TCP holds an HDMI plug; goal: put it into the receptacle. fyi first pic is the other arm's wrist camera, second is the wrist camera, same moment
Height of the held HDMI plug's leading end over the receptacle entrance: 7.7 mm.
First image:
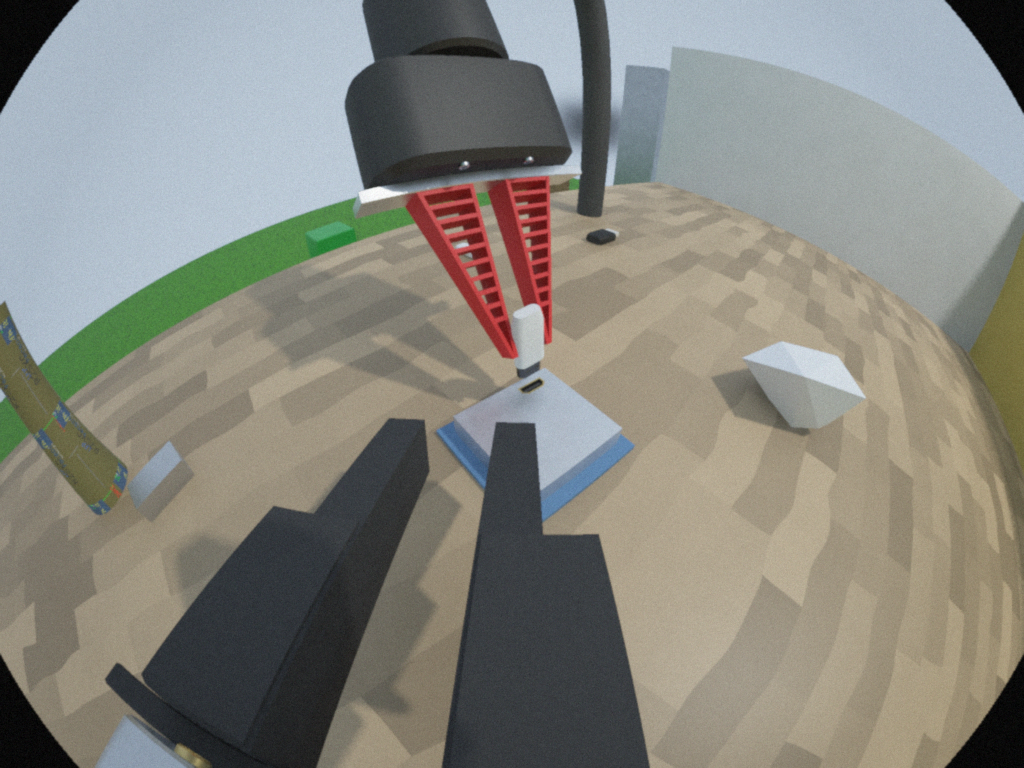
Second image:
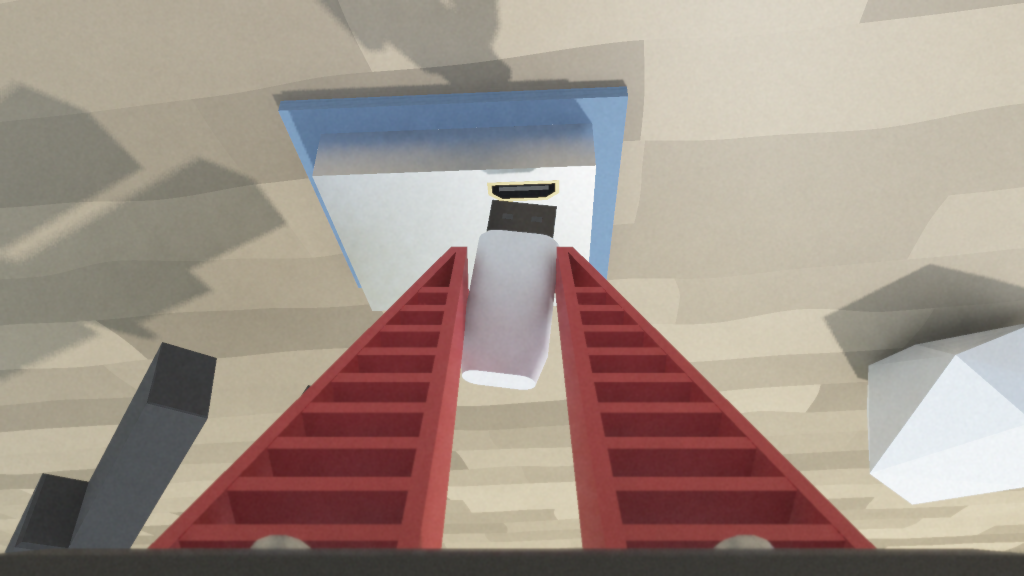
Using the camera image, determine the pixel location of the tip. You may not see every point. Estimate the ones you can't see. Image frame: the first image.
[529, 372]

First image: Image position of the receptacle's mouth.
[532, 386]

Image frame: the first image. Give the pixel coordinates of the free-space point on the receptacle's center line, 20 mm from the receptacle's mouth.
[535, 357]

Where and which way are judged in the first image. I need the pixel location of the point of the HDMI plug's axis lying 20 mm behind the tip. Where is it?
[528, 344]

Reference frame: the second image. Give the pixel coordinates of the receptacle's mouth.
[523, 191]

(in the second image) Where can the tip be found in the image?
[524, 208]

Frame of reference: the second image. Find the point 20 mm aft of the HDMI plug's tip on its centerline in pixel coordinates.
[512, 286]

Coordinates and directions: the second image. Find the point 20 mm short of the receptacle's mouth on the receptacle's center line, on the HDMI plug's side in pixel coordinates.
[524, 263]

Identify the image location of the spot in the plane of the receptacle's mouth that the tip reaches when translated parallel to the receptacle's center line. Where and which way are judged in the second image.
[524, 181]

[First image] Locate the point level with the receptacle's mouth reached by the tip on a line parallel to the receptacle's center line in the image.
[529, 382]

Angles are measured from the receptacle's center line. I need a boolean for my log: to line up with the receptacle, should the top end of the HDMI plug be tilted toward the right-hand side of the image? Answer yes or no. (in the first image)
yes

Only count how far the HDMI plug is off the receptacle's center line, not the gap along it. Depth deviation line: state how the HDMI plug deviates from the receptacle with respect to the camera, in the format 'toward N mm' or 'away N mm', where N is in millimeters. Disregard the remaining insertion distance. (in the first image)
away 2.5 mm

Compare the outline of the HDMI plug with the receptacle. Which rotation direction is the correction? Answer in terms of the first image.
Counterclockwise

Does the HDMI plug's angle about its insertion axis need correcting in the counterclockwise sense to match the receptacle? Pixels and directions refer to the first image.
Yes.

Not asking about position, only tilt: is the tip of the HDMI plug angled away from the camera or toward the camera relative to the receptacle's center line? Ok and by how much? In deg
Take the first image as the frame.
5° away

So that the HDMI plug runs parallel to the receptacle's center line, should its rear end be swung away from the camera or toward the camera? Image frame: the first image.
Away
